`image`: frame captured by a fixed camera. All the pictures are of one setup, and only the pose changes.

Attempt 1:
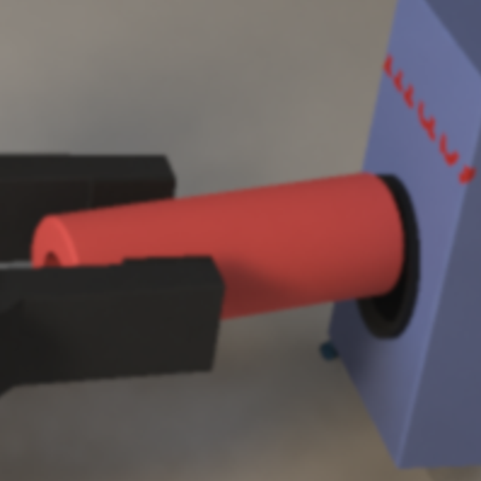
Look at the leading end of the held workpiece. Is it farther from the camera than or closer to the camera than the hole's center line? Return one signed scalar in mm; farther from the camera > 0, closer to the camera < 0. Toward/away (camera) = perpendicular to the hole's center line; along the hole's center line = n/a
-3.7
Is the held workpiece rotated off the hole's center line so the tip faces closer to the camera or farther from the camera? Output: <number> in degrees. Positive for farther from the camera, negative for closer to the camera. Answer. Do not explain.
8
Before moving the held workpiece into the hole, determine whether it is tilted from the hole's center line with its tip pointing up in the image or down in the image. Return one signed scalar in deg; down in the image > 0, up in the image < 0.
-7
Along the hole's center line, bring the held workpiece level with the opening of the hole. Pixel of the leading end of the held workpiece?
(385, 232)
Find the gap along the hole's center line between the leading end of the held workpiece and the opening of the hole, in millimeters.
3.2

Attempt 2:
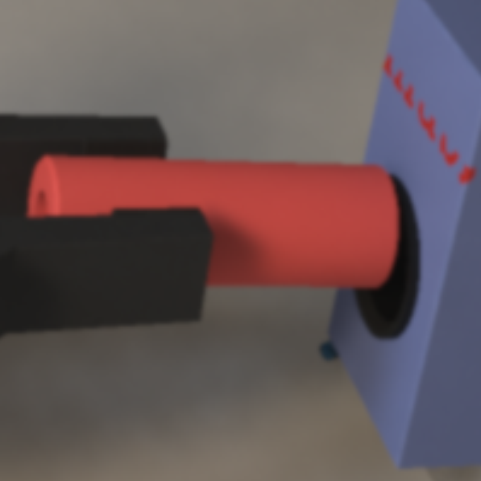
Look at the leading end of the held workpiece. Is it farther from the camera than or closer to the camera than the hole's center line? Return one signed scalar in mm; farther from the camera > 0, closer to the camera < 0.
-4.3
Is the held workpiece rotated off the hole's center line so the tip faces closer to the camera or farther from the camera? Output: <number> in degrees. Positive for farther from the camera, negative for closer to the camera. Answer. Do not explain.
0
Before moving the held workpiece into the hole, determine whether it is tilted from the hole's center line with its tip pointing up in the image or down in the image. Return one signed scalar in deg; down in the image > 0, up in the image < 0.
2
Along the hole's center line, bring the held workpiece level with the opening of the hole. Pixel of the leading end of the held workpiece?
(386, 226)
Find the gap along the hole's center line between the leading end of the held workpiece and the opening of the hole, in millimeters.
2.8

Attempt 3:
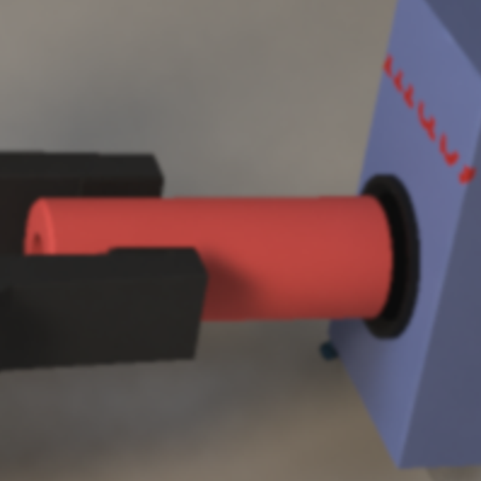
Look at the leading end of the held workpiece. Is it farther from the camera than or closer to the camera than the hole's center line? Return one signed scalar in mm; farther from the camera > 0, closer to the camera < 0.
0.0
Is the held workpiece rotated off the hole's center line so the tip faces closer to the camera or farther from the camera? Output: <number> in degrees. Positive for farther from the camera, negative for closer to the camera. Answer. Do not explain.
0
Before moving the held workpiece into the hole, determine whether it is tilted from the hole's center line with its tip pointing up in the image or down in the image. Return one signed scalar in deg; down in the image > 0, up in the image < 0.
0
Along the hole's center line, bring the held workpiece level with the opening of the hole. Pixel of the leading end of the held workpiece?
(379, 256)
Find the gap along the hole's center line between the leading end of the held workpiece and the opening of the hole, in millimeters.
2.5

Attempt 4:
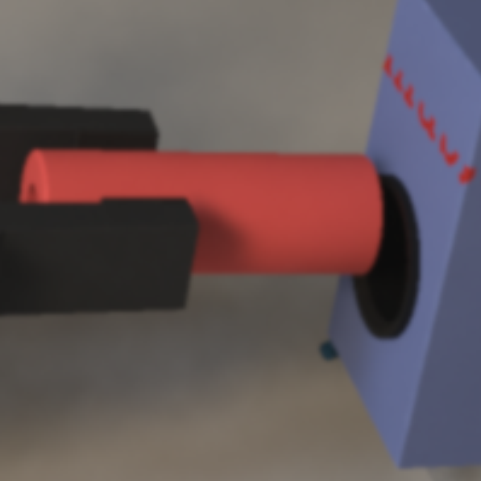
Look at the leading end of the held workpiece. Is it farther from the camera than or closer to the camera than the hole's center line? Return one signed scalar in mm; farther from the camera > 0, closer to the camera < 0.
5.2
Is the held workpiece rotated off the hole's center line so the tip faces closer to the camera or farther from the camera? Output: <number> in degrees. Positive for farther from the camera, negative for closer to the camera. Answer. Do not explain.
0
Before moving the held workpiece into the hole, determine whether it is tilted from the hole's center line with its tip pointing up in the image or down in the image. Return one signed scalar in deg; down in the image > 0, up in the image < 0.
1
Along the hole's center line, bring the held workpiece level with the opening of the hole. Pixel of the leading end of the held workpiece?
(370, 214)
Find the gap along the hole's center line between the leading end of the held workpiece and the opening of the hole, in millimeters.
2.3

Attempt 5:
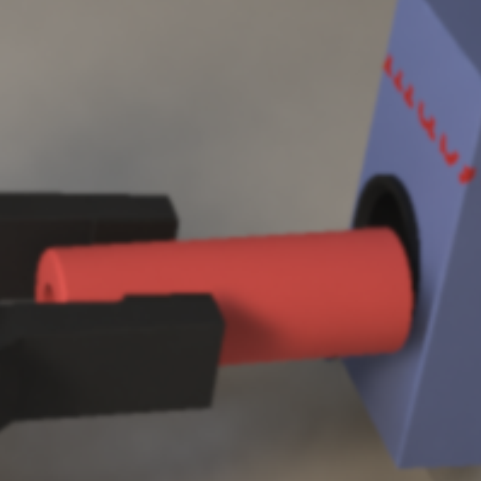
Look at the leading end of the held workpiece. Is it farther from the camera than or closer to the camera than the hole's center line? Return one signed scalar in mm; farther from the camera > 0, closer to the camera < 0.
-10.6
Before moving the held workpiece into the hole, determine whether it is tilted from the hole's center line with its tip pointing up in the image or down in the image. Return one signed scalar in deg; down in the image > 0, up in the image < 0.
-3
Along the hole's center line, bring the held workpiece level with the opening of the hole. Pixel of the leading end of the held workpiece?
(399, 289)
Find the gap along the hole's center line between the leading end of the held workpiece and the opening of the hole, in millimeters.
2.5

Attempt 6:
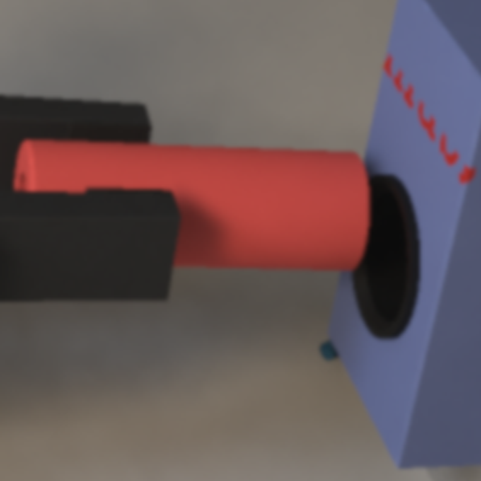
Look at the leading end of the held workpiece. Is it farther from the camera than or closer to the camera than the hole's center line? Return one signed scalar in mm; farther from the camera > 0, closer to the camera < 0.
8.7
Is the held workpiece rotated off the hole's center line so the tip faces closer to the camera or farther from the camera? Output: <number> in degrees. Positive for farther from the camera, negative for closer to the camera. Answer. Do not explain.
-4
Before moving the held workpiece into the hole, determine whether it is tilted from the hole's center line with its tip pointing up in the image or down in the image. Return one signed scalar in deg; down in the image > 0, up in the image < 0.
2
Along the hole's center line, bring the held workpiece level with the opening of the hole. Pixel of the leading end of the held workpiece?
(364, 211)
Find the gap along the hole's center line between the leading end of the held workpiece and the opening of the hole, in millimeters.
3.1

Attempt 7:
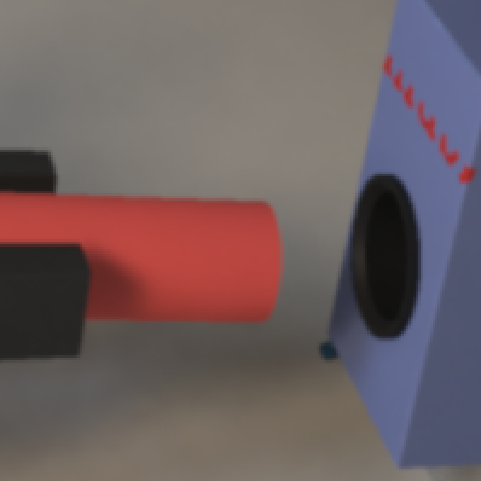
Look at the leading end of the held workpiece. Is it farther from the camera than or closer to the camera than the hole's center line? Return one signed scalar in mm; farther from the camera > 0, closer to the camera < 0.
5.8
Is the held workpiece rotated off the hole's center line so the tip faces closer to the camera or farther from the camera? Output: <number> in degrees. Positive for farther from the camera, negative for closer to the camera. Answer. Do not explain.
1
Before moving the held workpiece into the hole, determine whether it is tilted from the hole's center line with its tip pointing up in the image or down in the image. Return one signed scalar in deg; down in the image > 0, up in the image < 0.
2
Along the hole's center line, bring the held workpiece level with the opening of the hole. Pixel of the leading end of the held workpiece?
(369, 260)
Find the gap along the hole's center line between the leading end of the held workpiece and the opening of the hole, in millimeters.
24.7

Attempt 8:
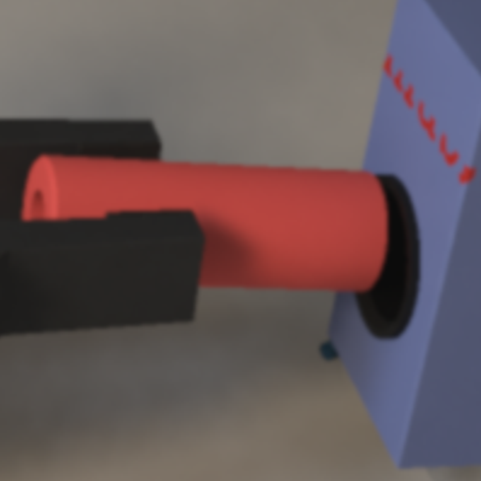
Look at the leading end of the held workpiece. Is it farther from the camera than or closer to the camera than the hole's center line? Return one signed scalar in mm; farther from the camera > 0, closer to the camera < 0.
3.6
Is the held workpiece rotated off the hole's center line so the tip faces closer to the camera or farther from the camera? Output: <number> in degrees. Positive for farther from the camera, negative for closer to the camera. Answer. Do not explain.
2
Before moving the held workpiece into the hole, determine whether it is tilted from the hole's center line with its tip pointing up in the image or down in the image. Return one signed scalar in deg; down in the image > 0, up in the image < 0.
3
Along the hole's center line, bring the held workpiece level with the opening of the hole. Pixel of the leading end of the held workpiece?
(373, 230)
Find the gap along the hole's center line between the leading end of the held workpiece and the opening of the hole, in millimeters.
2.4
